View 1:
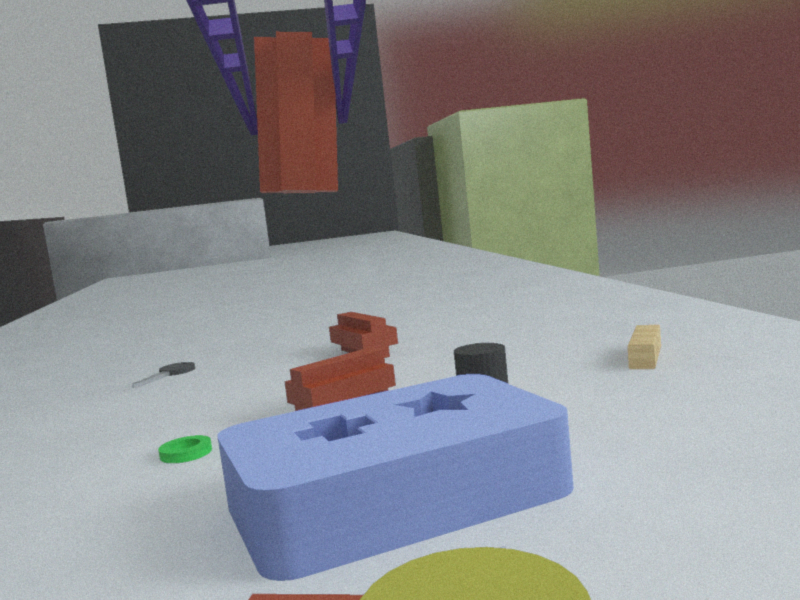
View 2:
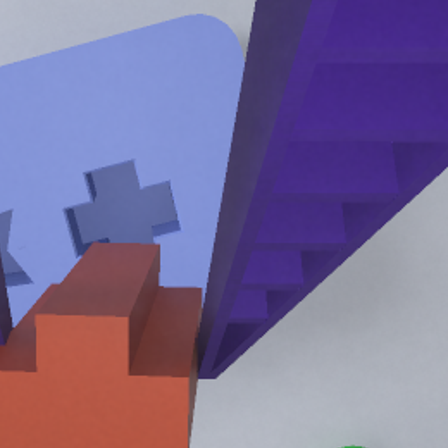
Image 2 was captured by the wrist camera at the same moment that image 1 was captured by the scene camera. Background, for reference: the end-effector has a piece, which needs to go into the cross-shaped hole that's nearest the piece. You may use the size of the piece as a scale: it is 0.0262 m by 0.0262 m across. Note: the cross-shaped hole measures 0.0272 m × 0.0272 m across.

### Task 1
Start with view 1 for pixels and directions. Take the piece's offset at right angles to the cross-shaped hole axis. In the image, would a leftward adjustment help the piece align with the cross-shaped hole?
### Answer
No

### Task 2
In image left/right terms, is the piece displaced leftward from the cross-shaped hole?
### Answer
Yes

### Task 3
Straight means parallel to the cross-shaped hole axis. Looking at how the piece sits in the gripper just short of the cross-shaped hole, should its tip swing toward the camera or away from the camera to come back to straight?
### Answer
Its tip should swing 2° away from the camera.

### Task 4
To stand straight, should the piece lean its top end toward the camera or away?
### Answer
toward

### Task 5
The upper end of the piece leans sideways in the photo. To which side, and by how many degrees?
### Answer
Right, 6°

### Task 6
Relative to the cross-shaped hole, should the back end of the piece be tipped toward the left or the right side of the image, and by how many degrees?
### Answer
Toward the left side, 6 degrees

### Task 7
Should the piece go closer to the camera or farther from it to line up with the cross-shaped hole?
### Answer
Closer
